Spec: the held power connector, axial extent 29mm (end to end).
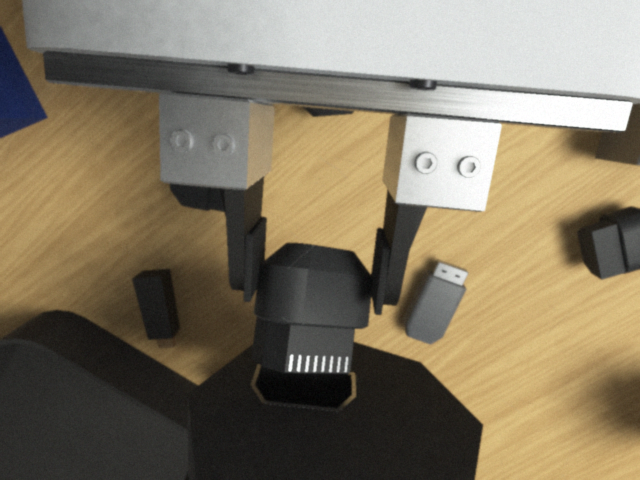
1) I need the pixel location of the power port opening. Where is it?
(303, 386)

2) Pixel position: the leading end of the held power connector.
(306, 366)

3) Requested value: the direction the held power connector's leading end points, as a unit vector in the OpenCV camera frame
[-0.12, 0.99, -0.09]

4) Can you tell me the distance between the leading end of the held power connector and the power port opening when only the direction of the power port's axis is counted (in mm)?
7.0 mm

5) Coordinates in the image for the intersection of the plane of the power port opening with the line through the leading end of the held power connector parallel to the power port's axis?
(303, 391)

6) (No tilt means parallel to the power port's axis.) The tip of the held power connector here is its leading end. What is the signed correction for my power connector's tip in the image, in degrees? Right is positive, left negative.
2.0°

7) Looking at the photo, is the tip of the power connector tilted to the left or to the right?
To the left.

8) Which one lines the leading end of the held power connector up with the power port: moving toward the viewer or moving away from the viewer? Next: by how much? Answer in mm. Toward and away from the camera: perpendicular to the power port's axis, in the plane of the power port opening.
away, 1.9 mm

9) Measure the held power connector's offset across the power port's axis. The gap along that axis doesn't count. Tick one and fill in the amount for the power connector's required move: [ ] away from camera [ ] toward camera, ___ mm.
Away from camera, 1.9 mm

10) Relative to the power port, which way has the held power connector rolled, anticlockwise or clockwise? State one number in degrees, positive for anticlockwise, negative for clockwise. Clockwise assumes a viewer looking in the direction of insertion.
26.8

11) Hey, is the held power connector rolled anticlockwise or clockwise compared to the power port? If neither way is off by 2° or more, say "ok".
anticlockwise

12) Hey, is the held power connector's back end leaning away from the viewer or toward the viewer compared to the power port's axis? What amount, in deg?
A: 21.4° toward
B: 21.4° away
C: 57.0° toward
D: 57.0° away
B

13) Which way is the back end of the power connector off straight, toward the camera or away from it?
Away from the camera, by 21.4°.

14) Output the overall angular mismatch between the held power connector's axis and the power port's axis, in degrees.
21.5°

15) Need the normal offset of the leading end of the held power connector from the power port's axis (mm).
1.9 mm
